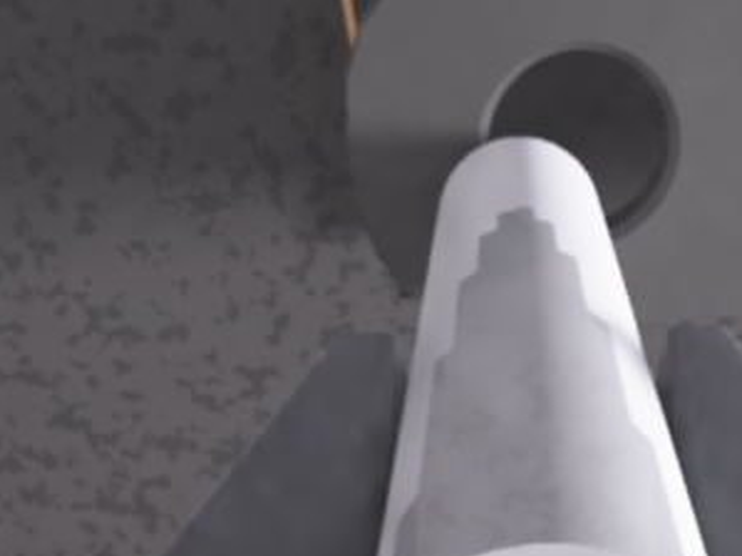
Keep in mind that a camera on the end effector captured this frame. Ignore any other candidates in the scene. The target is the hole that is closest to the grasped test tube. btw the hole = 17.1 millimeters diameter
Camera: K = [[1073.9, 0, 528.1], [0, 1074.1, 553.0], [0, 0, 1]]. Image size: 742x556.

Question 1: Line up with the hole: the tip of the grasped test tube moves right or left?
Right

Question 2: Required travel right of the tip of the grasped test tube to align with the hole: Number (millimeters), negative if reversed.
+6

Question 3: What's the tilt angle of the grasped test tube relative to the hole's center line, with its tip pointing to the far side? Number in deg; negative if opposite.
+5

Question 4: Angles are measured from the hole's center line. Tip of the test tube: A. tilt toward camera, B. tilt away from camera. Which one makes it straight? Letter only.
A

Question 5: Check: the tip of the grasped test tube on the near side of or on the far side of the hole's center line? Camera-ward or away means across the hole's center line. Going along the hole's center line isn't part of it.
Far side

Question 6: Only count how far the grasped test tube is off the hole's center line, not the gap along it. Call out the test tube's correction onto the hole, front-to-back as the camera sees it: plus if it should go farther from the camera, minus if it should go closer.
-5 mm

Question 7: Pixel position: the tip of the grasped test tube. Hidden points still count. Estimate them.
(518, 218)

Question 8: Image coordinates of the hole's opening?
(579, 151)

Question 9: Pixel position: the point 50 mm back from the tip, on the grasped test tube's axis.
(533, 458)

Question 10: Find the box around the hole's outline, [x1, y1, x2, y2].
[487, 52, 670, 240]

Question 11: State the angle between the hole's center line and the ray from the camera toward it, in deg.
18 deg

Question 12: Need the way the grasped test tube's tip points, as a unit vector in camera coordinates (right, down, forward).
[-0.02, -0.53, 0.84]

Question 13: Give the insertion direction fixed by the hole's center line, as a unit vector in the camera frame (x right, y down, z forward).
[-0.03, -0.61, 0.79]

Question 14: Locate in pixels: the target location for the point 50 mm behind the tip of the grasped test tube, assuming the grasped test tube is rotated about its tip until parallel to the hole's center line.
(537, 525)

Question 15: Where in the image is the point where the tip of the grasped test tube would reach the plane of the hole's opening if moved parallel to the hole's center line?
(518, 215)
